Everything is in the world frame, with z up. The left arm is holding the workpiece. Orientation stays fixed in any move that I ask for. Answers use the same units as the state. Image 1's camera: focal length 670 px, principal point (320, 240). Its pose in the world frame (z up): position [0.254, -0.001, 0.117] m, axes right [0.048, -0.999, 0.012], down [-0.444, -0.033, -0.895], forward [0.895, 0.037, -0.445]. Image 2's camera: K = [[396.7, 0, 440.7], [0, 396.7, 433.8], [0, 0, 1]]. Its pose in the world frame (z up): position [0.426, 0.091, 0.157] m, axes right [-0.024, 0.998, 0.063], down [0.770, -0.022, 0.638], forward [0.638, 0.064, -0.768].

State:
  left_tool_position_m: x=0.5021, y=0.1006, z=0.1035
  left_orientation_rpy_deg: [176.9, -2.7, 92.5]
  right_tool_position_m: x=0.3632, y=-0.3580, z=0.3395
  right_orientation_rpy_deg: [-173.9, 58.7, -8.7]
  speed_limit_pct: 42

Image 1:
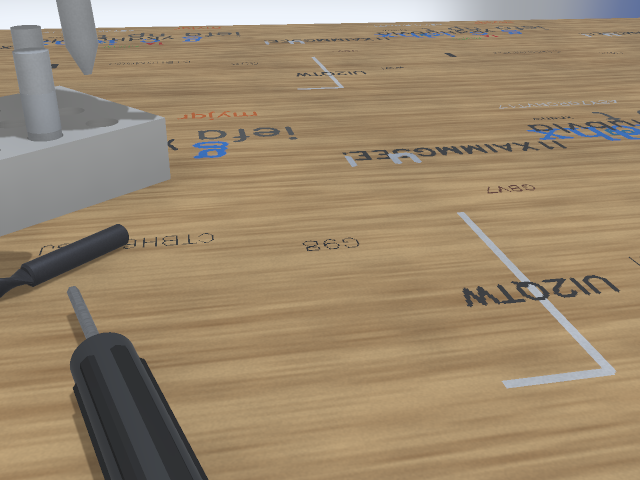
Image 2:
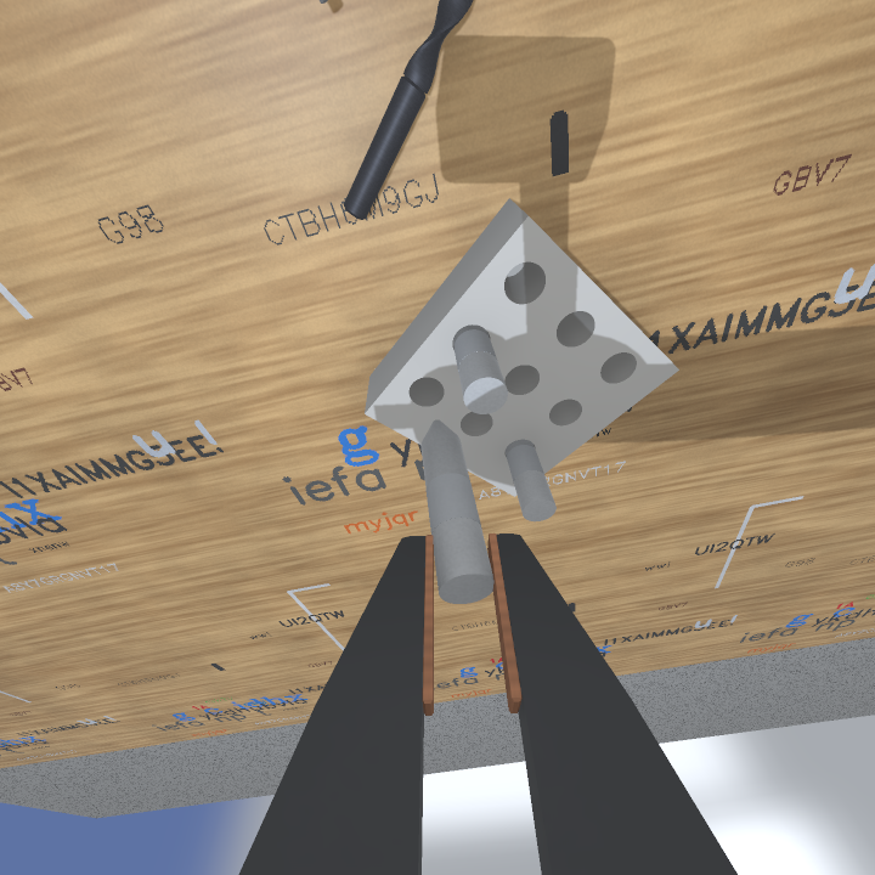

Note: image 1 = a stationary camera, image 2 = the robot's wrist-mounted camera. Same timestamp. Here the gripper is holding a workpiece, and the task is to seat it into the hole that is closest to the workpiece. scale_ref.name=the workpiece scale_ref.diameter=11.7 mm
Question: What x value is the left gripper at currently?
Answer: 0.5021 m

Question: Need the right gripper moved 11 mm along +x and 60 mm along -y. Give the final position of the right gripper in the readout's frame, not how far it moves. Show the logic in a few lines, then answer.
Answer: Now at x=0.3632, y=-0.3580, z=0.3395
Move by x=0.0110, y=-0.0600, z=0.0000
x: 0.3632 + 0.0110 = 0.3742
y: -0.3580 - 0.0600 = -0.4180
z: 0.3395 + 0.0000 = 0.3395
Answer: x=0.3742, y=-0.4180, z=0.3395
